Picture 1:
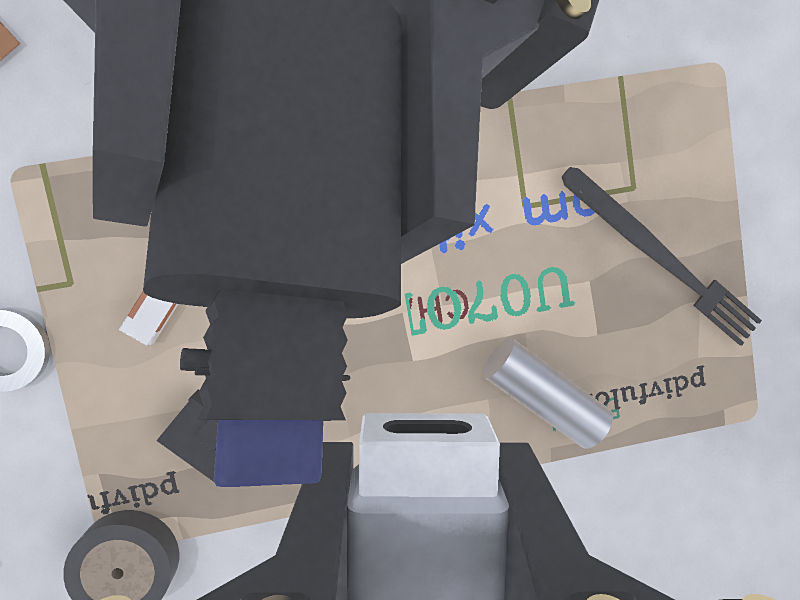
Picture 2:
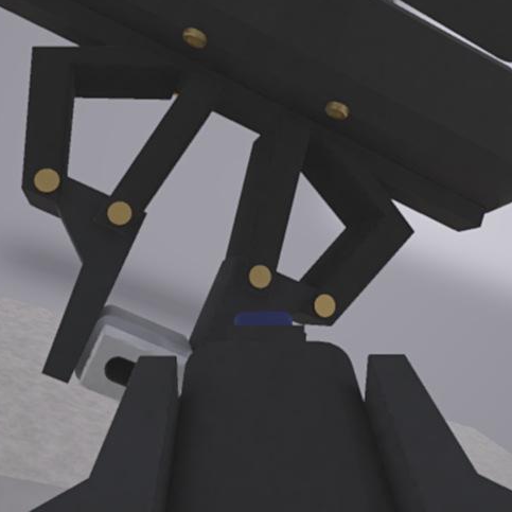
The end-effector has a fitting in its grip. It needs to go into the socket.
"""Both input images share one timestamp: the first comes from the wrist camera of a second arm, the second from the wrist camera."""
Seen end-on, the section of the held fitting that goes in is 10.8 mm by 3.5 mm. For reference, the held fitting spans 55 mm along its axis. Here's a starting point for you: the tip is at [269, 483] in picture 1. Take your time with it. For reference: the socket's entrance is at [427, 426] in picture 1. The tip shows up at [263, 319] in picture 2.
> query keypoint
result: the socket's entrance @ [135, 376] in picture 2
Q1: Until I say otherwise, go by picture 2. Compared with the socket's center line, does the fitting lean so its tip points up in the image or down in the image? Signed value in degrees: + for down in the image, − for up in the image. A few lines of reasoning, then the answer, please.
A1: Tip at [263, 319]
30 mm back along its center line: [272, 432]
If it were straight, that would be at [308, 358]
The difference has a component of 76.2 px down in the image
At about 7.28 px/mm, that's 76.2 / 7.28 = 10.5 mm
Its rear end leans asin(10.5 / 30) = 20° that way, so its tip points up in the image
Answer: -20

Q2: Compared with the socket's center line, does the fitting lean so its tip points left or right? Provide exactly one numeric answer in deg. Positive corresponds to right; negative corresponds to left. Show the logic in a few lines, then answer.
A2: Tip at [263, 319]
30 mm back along its center line: [272, 432]
If it were straight, that would be at [308, 358]
The difference has a component of 32.5 px left
At about 6.99 px/mm, that's 32.5 / 6.99 = 4.6 mm
Its rear end leans asin(4.6 / 30) = 9° that way, so its tip points right
Answer: +9

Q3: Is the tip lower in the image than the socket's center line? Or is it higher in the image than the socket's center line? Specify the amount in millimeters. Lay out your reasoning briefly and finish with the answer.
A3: Tip at [263, 319], socket at [135, 376]
Gap along the axis ≈ 1.6 mm
Pushed straight in, it lands at [261, 318]
Its miss has a component of 53.3 px up in the image
Scale that way ≈ 5.44 px/mm
Offset = 53.3 / 5.44 = 9.8 mm
Answer: Higher, 9.8 mm

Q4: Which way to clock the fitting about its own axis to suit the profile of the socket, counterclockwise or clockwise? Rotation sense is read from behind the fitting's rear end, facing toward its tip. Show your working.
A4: Across its tip, its midline runs from [236, 319] to [290, 319]
Matched to the socket, that would run from [239, 309] to [287, 330]
So it's rolled about 27° counterclockwise
Answer: Clockwise
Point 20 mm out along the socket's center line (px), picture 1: [430, 278]
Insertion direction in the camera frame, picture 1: [-0.02, 0.99, 0.16]
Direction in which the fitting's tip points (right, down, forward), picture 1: [0.00, 0.97, -0.23]
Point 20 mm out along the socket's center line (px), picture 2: [136, 413]
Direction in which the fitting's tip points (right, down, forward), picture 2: [-0.02, -0.32, 0.95]
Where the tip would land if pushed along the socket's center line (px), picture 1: [269, 498]
